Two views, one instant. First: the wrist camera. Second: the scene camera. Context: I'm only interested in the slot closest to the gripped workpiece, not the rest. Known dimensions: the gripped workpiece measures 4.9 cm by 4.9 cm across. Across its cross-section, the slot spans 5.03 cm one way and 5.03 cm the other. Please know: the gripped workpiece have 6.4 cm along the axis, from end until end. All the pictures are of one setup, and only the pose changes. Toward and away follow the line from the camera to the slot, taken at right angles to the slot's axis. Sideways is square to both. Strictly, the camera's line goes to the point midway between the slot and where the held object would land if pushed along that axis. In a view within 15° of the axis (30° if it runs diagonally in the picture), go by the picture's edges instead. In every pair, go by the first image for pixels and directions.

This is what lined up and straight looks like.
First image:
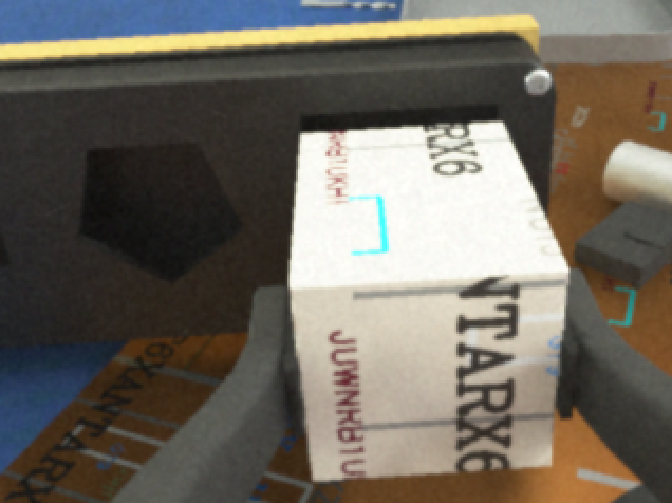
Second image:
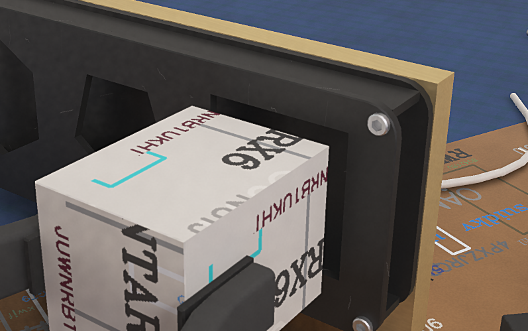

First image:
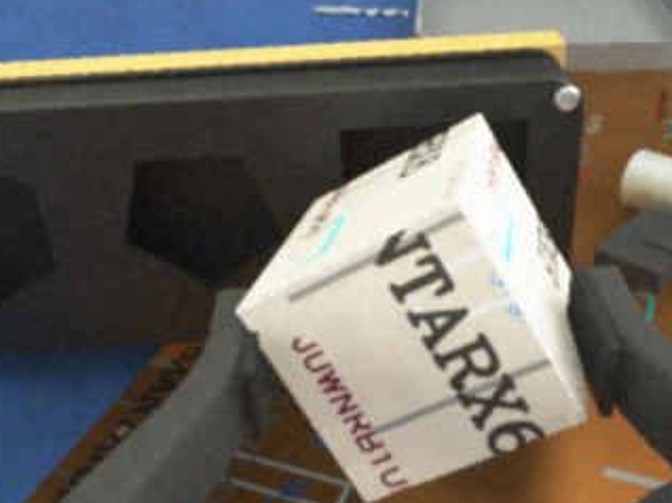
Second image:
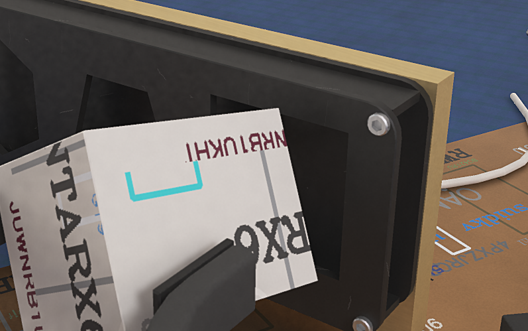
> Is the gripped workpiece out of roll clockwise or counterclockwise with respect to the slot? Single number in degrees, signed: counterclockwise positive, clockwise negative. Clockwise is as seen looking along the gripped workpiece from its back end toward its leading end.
29.4
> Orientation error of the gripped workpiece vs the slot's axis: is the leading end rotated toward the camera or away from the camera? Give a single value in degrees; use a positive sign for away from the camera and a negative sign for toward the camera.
12.3
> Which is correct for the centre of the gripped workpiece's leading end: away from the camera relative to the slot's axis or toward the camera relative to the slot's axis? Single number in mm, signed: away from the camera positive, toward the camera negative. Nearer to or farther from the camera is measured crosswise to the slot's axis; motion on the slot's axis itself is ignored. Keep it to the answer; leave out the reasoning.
-1
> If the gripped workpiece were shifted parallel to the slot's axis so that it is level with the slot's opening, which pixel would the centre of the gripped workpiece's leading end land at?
[435, 204]

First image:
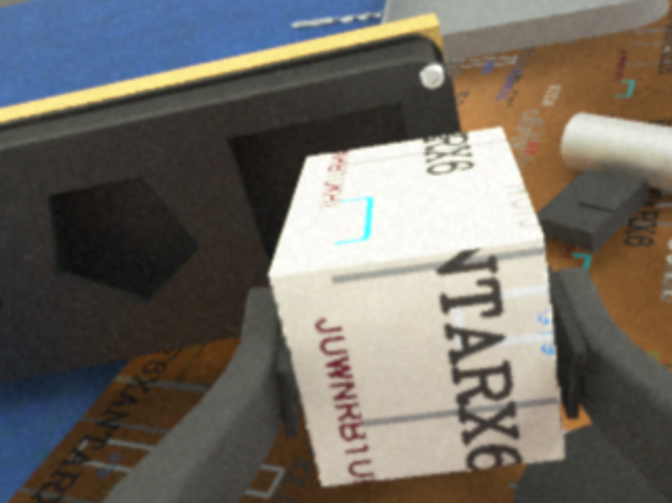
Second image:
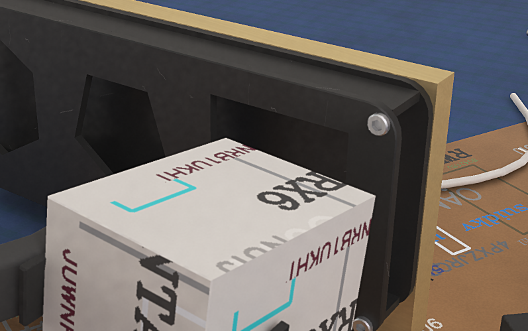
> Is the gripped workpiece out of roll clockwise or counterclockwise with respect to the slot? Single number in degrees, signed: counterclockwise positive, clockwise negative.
-2.1
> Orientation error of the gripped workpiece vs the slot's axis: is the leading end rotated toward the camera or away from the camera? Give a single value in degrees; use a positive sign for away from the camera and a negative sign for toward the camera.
6.4
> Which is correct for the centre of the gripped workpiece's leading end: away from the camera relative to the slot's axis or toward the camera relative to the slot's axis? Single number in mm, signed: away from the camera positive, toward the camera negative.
-3
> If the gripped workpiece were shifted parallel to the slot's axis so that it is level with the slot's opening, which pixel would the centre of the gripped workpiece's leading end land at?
[409, 181]

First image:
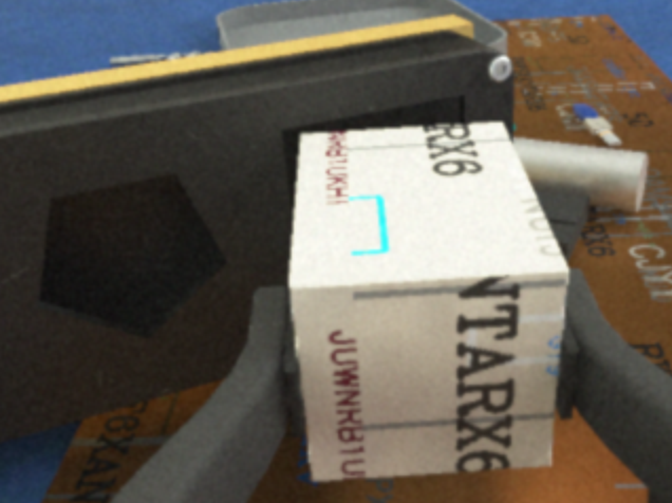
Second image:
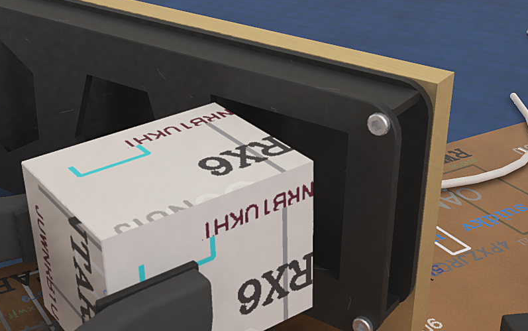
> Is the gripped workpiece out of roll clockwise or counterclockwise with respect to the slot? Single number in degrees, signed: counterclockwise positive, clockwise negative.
0.0
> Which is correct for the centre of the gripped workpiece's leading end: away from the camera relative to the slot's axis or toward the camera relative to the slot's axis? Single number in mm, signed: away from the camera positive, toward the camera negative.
2
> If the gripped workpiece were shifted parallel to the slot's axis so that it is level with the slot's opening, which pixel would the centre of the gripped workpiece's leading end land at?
[390, 199]
